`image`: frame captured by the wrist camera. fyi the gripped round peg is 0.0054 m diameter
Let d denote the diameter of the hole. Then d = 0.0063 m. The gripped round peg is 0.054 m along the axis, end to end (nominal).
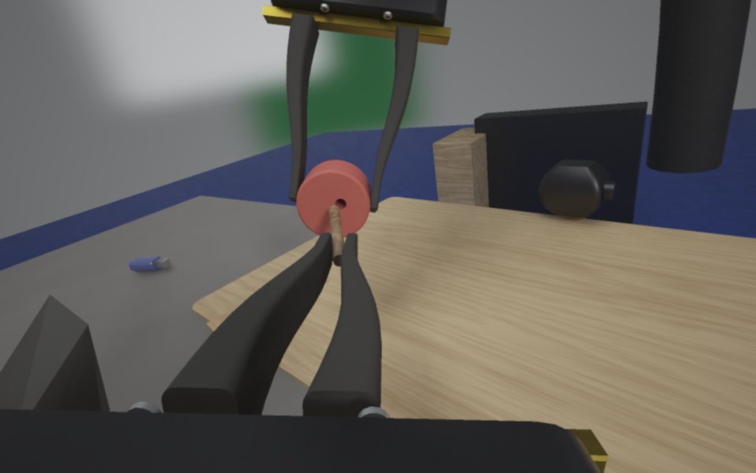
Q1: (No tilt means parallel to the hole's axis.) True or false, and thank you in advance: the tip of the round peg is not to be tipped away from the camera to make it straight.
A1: True
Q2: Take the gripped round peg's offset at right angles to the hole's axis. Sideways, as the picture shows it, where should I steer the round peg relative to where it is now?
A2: Further right
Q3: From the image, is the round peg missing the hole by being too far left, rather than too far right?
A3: Yes
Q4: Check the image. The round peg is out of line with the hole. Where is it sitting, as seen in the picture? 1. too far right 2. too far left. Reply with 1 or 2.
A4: 2
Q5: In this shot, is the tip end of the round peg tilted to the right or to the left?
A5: It's tilted to the left.
